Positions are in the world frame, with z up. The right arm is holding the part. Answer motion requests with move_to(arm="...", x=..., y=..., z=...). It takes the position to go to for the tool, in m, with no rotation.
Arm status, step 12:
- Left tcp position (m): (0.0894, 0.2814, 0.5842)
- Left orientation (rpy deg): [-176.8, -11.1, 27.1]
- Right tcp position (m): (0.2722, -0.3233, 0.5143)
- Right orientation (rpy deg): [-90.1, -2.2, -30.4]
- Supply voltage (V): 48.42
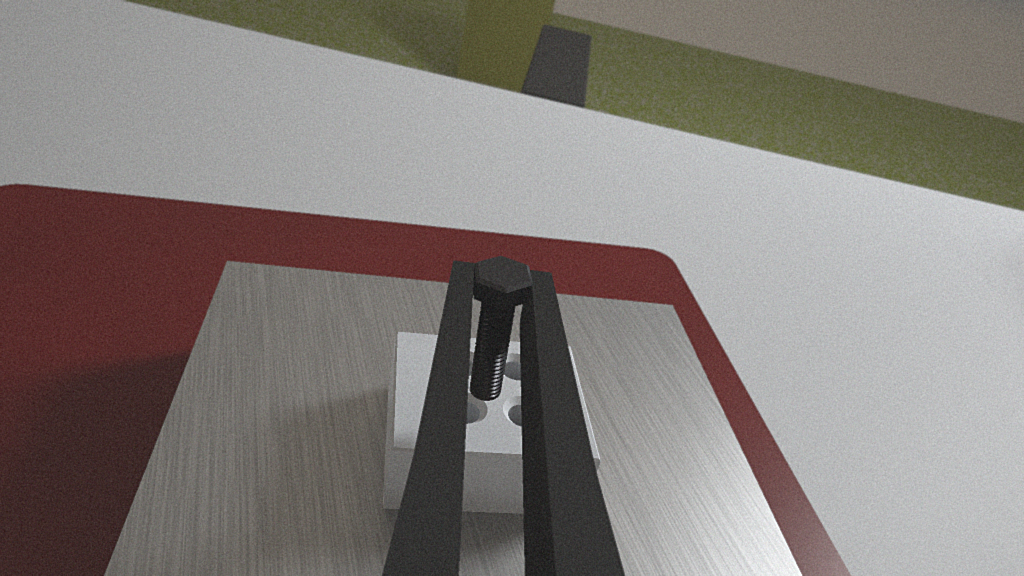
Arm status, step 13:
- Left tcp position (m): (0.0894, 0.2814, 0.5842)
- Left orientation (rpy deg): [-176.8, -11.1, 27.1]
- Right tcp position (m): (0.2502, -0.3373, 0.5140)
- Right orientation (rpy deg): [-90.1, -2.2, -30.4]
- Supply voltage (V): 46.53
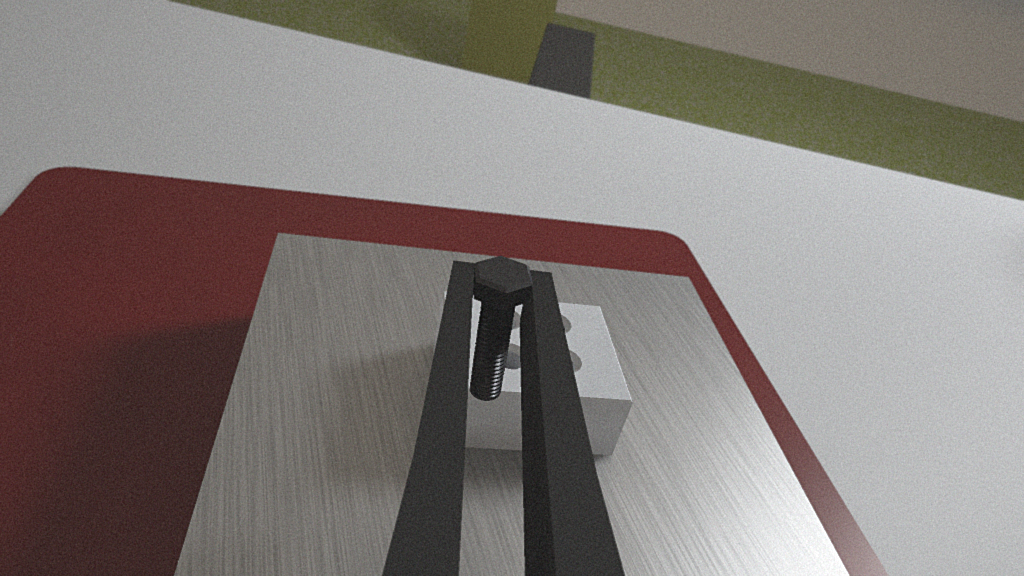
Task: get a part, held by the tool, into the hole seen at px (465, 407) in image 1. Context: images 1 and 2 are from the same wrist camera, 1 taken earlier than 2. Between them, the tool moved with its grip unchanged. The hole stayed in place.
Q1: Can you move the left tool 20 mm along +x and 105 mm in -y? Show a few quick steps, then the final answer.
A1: Now at (0.0894, 0.2814, 0.5842)
Move by (0.0200, -0.1050, 0.0000)
x: 0.0894 + 0.0200 = 0.1094
y: 0.2814 - 0.1050 = 0.1764
z: 0.5842 + 0.0000 = 0.5842
Final answer: move_to(arm="left", x=0.1094, y=0.1764, z=0.5842)
